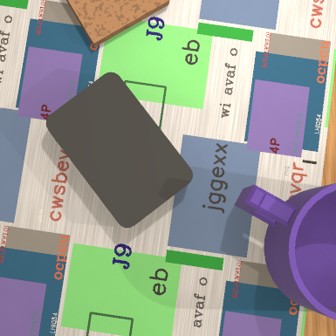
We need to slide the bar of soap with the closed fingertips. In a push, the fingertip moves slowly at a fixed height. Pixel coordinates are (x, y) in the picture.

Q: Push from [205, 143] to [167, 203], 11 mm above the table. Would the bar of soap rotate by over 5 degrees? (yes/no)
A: yes
